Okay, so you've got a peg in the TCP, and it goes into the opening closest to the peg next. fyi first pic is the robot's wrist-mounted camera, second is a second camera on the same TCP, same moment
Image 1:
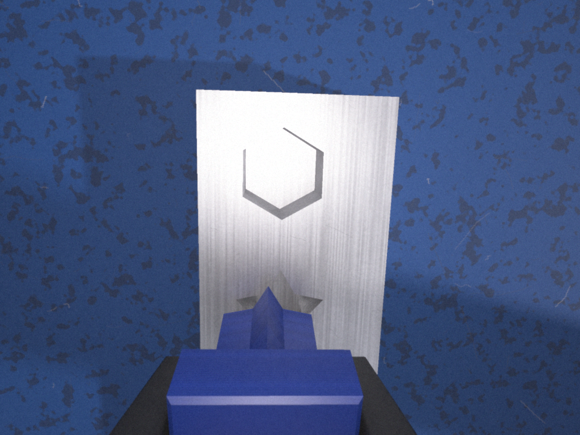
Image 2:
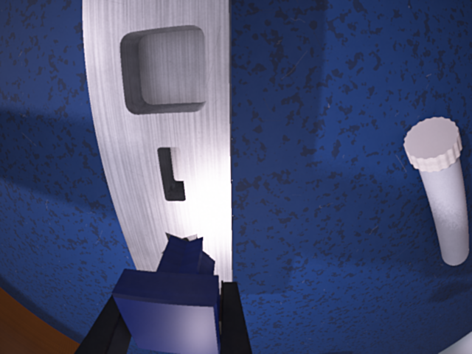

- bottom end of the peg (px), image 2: (189, 253)
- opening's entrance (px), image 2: (184, 249)
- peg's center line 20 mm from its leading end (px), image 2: (182, 280)
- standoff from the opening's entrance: 0.0052 m
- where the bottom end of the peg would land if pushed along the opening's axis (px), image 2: (190, 246)
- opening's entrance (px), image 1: (279, 312)
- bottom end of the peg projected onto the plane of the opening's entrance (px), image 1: (267, 318)
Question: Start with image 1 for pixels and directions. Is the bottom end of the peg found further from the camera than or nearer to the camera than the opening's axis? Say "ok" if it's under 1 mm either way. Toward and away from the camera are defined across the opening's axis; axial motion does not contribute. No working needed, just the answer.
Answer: further
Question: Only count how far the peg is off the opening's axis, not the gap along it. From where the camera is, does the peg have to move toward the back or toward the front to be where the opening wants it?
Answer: front
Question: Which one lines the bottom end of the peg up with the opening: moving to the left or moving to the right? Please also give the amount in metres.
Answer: right, 0.0039 m
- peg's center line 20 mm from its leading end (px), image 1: (266, 371)
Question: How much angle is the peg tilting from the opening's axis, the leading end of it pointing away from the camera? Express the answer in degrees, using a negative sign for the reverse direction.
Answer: -8
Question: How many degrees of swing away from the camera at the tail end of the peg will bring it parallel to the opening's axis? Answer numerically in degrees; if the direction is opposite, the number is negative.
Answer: -8
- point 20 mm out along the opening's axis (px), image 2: (177, 278)
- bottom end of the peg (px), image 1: (267, 326)
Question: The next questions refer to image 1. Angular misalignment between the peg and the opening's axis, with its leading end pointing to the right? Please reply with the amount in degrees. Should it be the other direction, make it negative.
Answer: 1
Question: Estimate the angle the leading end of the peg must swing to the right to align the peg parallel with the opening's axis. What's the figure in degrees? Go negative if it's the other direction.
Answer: -1
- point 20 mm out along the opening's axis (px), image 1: (281, 344)
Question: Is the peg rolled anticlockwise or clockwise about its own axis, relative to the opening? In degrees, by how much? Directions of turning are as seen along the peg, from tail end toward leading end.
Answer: 0°
